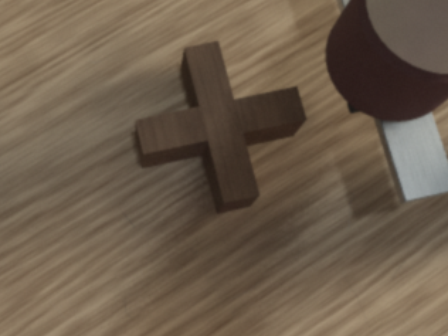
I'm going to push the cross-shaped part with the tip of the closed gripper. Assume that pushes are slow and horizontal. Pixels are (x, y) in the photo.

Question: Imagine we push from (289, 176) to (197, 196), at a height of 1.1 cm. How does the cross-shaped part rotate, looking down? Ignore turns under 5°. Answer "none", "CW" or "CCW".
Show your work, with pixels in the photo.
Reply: In the photo, it goes mostly left.
The center of mass is at (217, 128).
The push's line passes below the center of mass.
Pushing left, below the center of mass, turns it clockwise.
Answer: CW
